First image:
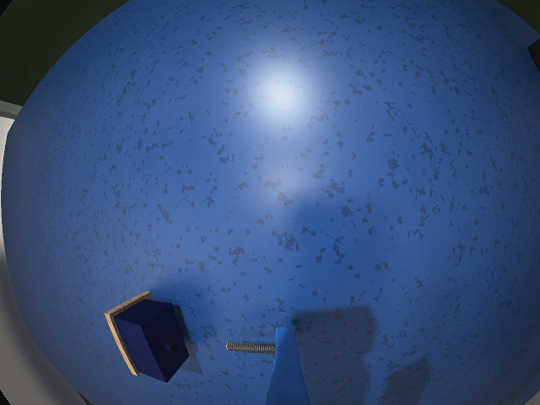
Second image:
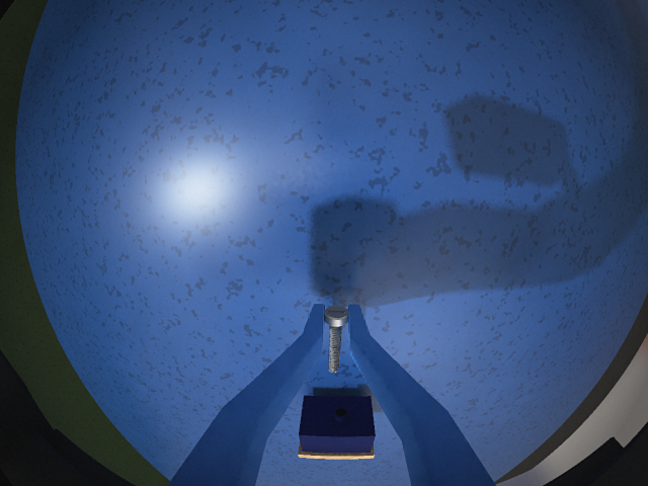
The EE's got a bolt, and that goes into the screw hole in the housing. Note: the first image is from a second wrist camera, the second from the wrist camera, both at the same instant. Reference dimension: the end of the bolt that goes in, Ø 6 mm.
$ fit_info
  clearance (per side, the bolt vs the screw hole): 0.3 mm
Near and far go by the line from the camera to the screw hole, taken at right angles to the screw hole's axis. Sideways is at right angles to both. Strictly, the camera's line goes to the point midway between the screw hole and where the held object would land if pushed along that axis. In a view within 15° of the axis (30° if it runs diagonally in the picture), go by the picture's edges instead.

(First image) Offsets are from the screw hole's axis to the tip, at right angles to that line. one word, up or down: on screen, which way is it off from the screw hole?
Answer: up
